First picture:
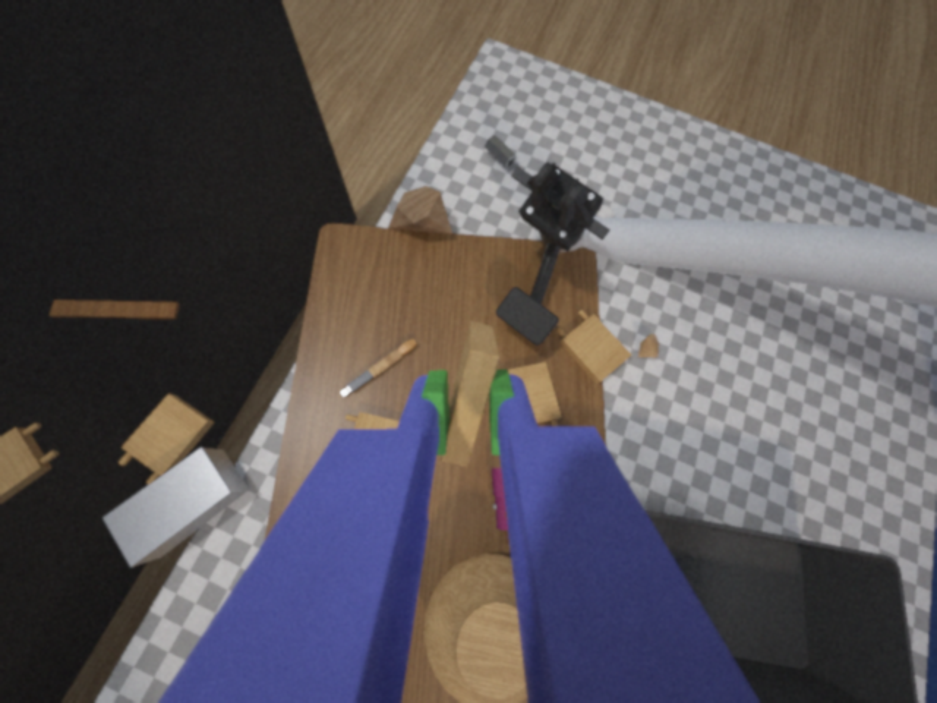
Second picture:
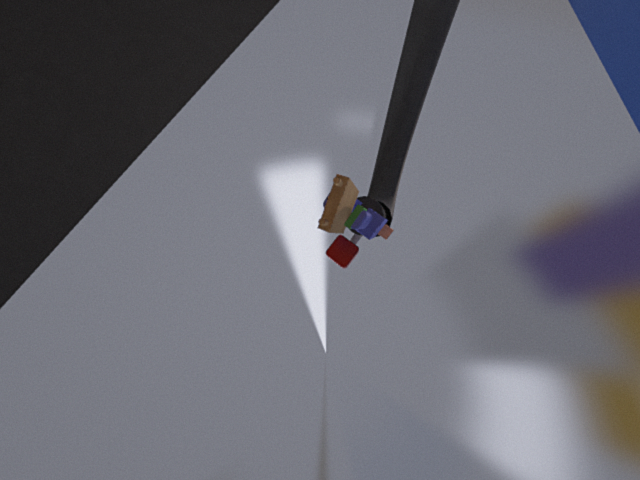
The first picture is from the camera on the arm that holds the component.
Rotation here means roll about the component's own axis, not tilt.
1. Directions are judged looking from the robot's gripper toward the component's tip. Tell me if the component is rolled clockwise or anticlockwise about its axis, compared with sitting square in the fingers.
Clockwise
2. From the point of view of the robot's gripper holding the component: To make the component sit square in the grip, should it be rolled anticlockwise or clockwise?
Anticlockwise
